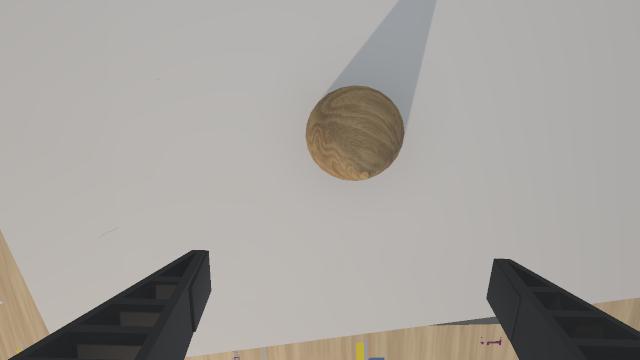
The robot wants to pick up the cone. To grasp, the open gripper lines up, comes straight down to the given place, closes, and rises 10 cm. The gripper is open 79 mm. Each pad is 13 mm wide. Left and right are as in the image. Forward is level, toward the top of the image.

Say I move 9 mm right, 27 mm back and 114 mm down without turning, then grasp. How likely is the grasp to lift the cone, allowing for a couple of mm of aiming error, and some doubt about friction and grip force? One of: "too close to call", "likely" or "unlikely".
unlikely

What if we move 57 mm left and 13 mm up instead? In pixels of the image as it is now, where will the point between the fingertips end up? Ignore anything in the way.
[129, 302]

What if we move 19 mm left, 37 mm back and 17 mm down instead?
[289, 340]
